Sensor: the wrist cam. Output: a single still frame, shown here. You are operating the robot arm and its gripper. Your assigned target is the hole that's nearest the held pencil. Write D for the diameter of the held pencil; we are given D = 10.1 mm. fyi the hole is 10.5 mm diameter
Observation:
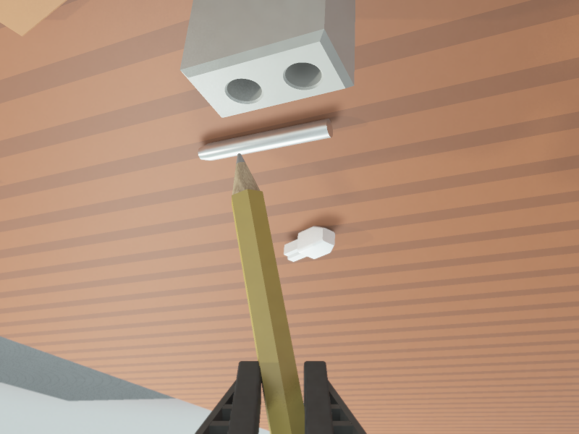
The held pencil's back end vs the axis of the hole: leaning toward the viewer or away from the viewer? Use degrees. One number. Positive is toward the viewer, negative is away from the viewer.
-0.8

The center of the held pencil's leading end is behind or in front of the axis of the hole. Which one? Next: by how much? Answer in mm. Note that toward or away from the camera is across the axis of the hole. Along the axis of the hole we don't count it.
4.4 mm behind

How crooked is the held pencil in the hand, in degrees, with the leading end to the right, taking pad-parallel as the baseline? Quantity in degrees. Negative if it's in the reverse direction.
-10.8

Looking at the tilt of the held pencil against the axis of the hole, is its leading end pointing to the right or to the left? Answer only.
left

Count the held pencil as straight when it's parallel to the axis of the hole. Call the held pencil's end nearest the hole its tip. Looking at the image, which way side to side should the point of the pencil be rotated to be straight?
Right
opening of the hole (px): (244, 91)
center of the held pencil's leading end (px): (239, 154)
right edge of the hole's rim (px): (261, 94)
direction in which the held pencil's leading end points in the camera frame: [-0.19, -0.89, 0.41]
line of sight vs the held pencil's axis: 59.1°
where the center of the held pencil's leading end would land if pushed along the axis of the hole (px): (245, 101)
